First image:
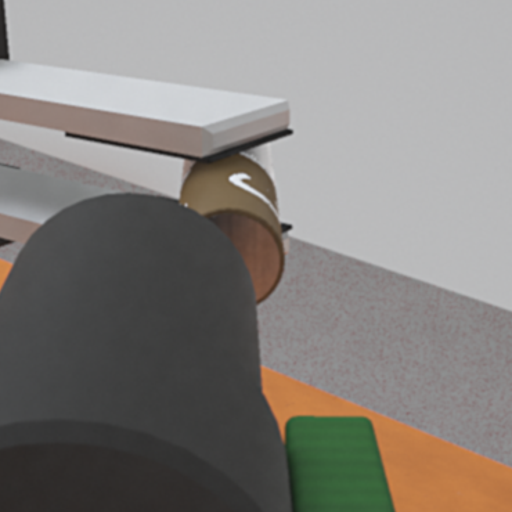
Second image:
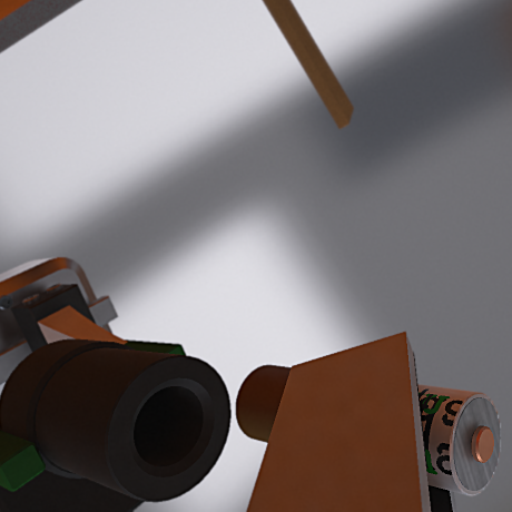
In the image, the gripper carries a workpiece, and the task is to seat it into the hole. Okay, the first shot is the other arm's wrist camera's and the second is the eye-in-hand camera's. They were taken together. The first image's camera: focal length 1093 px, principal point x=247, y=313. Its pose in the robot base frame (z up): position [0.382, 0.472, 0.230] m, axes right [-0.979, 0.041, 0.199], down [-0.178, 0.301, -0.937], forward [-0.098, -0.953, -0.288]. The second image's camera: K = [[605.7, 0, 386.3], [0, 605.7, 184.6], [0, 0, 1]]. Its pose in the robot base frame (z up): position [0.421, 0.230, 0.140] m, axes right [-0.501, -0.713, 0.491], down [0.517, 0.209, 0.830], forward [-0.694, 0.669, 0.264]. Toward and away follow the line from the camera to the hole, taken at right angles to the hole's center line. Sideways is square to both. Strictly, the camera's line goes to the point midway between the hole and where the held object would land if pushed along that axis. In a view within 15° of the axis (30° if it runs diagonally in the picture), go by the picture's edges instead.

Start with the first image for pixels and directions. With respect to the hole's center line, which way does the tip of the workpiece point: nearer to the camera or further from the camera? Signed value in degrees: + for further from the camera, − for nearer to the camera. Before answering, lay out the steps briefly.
Tip at x=228, y=262
30 mm back along its center line: x=228, y=188
If it were straight, that would be at x=227, y=193
The difference has a component of 4.9 px nearer to the camera
At about 6.36 px/mm, that's 4.9 / 6.36 = 0.8 mm
Its rear end leans asin(0.8 / 30) = 2° that way, so its tip points further from the camera
=> 2
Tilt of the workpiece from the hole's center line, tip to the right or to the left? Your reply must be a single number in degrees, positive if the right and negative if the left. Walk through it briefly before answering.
Tip at x=228, y=262
30 mm back along its center line: x=228, y=188
If it were straight, that would be at x=227, y=193
The difference has a component of 0.4 px to the left
At about 6.59 px/mm, that's 0.4 / 6.59 = 0.1 mm
Its rear end leans asin(0.1 / 30) = 0° that way
=> 0
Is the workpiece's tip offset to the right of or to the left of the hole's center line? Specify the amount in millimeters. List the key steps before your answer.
Tip at x=228, y=262, hole at x=132, y=311
Gap along the axis ≈ 16.5 mm
Pushed straight in, it lands at x=229, y=313
Its miss has a component of 97.3 px to the right
Scale that way ≈ 8.9 px/mm
Offset = 97.3 / 8.9 = 10.9 mm
=> Right, 10.9 mm
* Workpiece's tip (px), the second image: x=263, y=401
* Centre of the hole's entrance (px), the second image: x=174, y=426
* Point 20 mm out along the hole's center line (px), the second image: x=232, y=440
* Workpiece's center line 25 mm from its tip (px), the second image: x=355, y=419
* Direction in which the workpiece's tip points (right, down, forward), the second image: [-0.77, 0.10, 0.63]
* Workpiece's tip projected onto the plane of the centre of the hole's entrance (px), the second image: x=216, y=393
